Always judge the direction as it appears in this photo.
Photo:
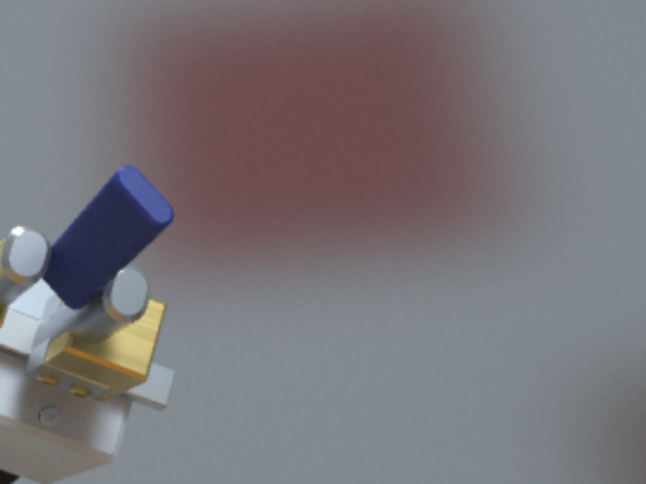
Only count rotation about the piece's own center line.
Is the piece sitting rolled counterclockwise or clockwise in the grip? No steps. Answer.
clockwise
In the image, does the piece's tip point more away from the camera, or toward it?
toward
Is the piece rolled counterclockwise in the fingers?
no
